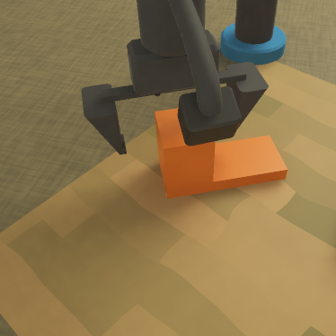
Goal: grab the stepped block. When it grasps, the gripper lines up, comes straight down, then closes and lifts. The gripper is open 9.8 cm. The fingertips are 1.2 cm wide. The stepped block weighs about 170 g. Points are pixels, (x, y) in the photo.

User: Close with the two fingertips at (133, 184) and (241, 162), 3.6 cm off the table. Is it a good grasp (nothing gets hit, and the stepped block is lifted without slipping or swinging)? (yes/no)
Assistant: yes
